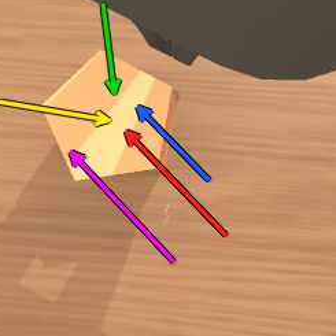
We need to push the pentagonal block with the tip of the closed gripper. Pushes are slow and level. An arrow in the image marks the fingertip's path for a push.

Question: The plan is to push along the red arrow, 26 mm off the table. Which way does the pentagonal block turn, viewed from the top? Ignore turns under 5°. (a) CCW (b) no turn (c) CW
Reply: b
